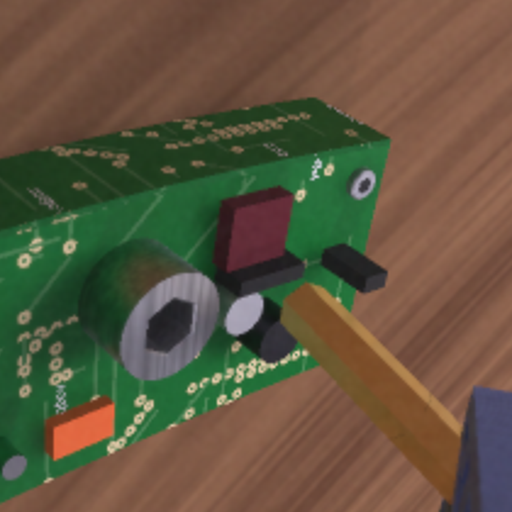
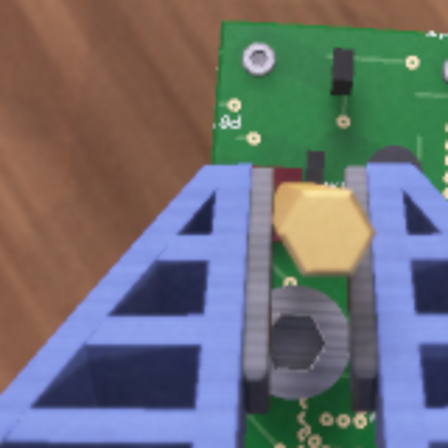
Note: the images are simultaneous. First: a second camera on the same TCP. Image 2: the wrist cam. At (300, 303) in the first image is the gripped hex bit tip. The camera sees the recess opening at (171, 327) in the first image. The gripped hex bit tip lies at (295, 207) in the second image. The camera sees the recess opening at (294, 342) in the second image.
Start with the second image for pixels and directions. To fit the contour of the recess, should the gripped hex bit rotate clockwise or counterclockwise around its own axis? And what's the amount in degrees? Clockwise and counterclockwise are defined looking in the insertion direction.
3° clockwise
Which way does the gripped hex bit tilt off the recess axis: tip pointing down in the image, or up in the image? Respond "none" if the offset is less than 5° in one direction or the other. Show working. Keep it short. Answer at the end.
Tip at (295, 207)
50 mm back along its center line: (319, 227)
If it were straight, that would be at (287, 132)
The difference has a component of 93.4 px down in the image
At about 13.0 px/mm, that's 93.4 / 13.0 = 7.2 mm
Its rear end leans asin(7.2 / 50) = 8° that way, so its tip points up in the image
Answer: up
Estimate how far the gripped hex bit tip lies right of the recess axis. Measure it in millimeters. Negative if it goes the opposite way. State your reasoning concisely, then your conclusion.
Tip at (295, 207), recess at (294, 342)
Gap along the axis ≈ 4.3 mm
Pushed straight in, it lands at (295, 211)
Its miss has a component of 1.2 px right
Scale that way ≈ 8.22 px/mm
Offset = 1.2 / 8.22 = 0.1 mm
Answer: +0.1
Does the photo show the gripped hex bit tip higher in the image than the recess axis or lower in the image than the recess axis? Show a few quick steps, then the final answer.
Tip at (295, 207), recess at (294, 342)
Gap along the axis ≈ 4.3 mm
Pushed straight in, it lands at (295, 211)
Its miss has a component of 130.7 px up in the image
Scale that way ≈ 8.21 px/mm
Offset = 130.7 / 8.21 = 15.9 mm
Answer: higher
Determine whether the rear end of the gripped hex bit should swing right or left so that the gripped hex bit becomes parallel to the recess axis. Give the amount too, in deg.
3° left
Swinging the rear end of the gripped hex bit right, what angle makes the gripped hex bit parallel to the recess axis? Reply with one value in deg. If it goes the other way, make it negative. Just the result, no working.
-3
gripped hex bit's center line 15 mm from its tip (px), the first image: (372, 377)
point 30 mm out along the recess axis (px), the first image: (351, 475)
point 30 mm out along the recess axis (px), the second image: (290, 342)
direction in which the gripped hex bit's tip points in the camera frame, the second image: [-0.07, -0.09, 0.99]
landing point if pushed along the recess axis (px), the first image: (277, 286)
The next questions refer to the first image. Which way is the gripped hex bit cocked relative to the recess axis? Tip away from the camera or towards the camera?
away
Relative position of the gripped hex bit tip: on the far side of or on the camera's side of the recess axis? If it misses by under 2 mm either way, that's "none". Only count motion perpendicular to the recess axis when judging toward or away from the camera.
far side
